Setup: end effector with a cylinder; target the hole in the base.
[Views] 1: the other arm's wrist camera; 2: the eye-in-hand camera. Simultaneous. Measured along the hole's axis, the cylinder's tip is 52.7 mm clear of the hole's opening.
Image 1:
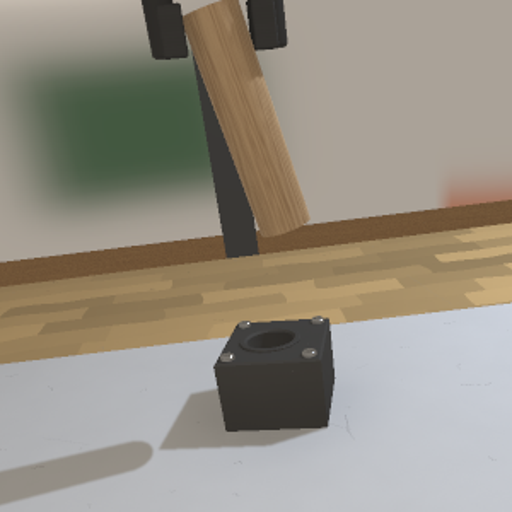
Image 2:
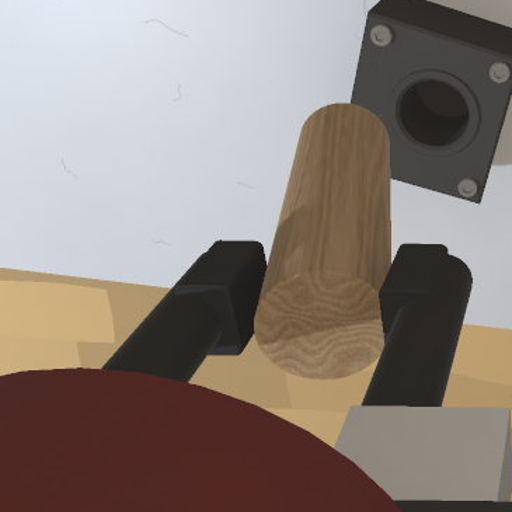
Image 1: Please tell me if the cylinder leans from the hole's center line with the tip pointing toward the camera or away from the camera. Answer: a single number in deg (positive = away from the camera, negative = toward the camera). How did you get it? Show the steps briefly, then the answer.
If it were straight, the cylinder would be seen about 78° from end-on
It's seen about 78° from end-on
Its rear end leans 78 - 78 = 0°
Answer: 0
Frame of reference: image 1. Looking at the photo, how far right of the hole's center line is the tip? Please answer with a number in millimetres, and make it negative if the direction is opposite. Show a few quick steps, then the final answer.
Tip at [285, 226], hole at [269, 338]
Gap along the axis ≈ 52.7 mm
Pushed straight in, it lands at [299, 341]
Its miss has a component of 29.0 px right
Scale that way ≈ 2.13 px/mm
Offset = 29.0 / 2.13 = 13.6 mm
Answer: 13.6
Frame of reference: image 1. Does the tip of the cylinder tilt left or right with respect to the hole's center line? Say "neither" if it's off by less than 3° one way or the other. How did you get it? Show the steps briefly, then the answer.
Tip at [285, 226]
50 mm back along its center line: [241, 101]
If it were straight, that would be at [270, 95]
The difference has a component of 28.8 px left
At about 2.59 px/mm, that's 28.8 / 2.59 = 11.1 mm
Its rear end leans asin(11.1 / 50) = 13° that way, so its tip points right
Answer: Right
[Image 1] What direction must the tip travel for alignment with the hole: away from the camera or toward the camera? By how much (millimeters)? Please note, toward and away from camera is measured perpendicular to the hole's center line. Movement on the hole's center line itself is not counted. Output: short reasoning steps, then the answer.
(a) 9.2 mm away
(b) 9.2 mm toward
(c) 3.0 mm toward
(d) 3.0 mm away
Image 1: tip at [285, 226], hole at [269, 338]
Image 2: tip at [345, 144], hole at [433, 115]
Let g be the gap along the axis, d the offset away from image 1's camera, and s the offset to the right in image 1
s ≈ 13.6 mm
In image 1 it looks 45.8 mm out along the axis: 0.93 g + 0.36 d - 0.01 s = 45.8
In image 2 it looks 17.2 mm out along the axis: 0.38 g + 0.85 d + 0.36 s = 17.2
Solving: g = 53.0 mm, d = -9.2 mm
Answer: a
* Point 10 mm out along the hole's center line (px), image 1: [266, 318]
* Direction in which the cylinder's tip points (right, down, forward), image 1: [0.31, 0.82, 0.48]
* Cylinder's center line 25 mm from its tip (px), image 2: [340, 185]
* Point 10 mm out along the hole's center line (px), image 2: [428, 125]
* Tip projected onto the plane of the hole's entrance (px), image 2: [391, 82]
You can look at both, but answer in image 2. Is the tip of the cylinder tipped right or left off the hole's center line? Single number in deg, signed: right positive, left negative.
-13
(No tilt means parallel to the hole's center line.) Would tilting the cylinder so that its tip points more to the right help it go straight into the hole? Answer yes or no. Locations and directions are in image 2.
yes
